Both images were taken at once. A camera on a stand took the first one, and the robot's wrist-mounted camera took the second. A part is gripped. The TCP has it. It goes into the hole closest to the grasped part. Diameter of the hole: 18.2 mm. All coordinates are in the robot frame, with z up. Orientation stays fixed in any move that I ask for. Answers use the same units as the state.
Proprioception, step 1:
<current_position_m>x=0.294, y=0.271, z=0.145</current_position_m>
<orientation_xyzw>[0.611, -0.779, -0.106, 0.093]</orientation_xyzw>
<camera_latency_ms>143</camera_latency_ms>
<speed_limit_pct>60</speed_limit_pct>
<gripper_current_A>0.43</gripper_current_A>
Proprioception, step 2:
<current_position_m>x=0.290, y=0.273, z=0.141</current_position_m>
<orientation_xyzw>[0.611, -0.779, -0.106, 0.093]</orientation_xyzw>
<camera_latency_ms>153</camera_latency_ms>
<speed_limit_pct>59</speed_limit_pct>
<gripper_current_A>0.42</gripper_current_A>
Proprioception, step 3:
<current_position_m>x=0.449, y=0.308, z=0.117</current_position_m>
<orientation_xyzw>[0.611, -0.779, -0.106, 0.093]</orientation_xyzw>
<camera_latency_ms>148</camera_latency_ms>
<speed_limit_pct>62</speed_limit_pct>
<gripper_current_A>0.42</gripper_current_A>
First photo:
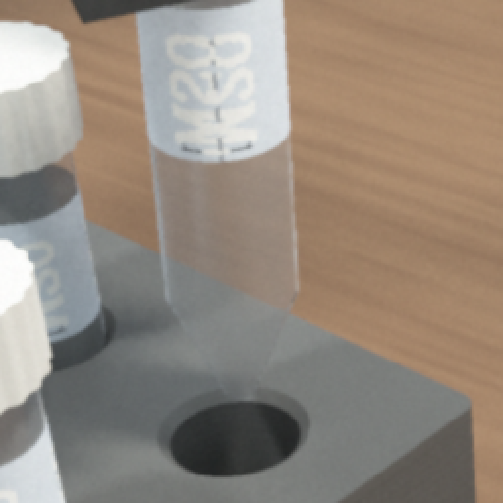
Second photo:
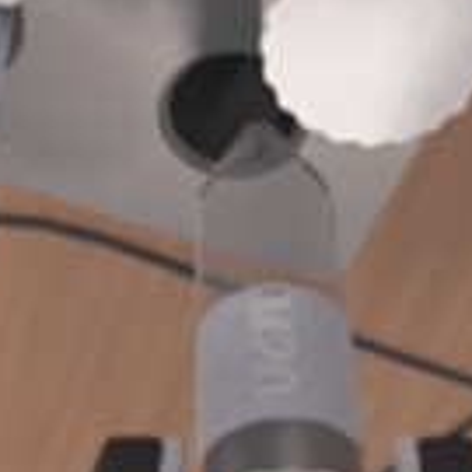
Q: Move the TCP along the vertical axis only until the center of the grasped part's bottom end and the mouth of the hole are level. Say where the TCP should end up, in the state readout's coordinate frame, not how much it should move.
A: x=0.449, y=0.308, z=0.113
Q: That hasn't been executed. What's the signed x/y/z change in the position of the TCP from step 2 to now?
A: x=0.159, y=0.035, z=-0.024
